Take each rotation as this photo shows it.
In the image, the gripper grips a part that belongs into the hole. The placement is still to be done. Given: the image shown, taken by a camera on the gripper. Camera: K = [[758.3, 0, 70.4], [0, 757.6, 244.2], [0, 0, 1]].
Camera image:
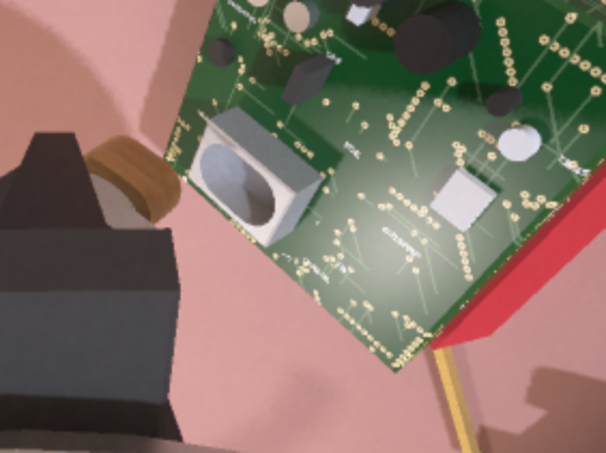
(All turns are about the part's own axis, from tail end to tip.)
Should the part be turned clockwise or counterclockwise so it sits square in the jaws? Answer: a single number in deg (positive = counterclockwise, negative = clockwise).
15
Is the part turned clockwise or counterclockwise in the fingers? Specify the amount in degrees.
Clockwise, 15°
